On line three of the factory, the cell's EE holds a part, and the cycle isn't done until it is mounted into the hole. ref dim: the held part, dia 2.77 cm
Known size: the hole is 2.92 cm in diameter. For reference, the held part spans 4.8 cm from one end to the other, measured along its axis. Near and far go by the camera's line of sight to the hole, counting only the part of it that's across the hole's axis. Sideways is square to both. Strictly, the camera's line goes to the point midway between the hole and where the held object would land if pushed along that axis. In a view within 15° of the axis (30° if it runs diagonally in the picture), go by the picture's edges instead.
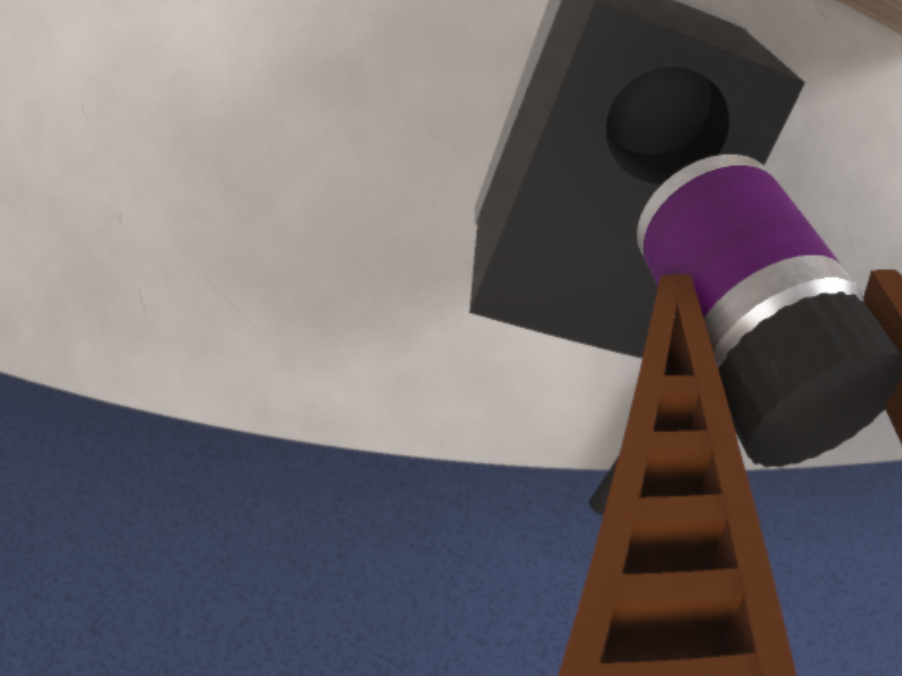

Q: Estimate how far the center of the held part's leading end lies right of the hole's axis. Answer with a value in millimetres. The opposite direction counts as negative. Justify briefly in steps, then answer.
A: Leading end at (703, 210), hole at (668, 127)
Gap along the axis ≈ 37.5 mm
Pushed straight in, it lands at (665, 132)
Its miss has a component of 4.9 px left
Scale that way ≈ 4.33 px/mm
Offset = 4.9 / 4.33 = 1.1 mm
So: -1.1
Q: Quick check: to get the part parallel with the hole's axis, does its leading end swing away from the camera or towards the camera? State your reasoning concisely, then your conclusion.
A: Leading end at (703, 210)
30 mm back along its center line: (777, 327)
If it were straight, that would be at (748, 305)
The difference has a component of 37.1 px away from the camera
At about 4.79 px/mm, that's 37.1 / 4.79 = 7.7 mm
Its rear end leans asin(7.7 / 30) = 15° that way, so its leading end points towards the camera
So: away
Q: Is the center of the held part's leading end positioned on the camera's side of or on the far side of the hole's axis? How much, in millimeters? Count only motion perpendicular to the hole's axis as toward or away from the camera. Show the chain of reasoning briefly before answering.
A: Leading end at (703, 210), hole at (668, 127)
Gap along the axis ≈ 37.5 mm
Pushed straight in, it lands at (665, 132)
Its miss has a component of 3.2 px away from the camera
Scale that way ≈ 3.93 px/mm
Offset = 3.2 / 3.93 = 0.8 mm
So: 0.8 mm to the far side
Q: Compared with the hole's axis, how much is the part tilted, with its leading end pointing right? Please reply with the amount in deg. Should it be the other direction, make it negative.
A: -5
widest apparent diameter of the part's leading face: 127 px
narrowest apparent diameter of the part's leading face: 86 px
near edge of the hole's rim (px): (641, 74)
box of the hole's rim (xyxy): [606, 67, 729, 184]
